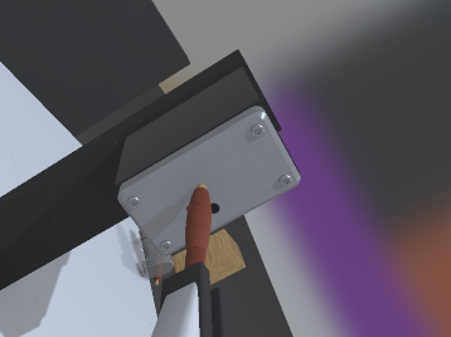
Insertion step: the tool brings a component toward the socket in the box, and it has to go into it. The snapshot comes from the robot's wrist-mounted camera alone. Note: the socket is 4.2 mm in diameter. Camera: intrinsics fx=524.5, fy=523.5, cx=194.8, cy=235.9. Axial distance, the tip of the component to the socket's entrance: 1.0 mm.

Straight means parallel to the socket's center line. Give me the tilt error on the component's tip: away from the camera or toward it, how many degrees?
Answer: Toward the camera, 6°
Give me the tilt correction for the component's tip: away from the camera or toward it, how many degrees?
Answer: Away from the camera, 6°
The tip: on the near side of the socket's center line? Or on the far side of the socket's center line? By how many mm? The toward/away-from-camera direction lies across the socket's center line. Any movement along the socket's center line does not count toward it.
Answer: Near side, 9.9 mm
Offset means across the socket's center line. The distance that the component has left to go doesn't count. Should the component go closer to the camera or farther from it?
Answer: Farther
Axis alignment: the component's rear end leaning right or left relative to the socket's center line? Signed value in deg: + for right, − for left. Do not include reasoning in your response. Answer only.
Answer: -6
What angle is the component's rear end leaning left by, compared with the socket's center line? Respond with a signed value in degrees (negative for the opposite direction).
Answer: 6
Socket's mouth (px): [213, 208]
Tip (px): [201, 187]
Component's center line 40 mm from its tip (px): [196, 253]
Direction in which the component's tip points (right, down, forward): [0.05, -0.58, 0.81]
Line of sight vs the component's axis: 30°
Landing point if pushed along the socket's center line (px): [201, 186]
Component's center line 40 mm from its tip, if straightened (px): [207, 241]
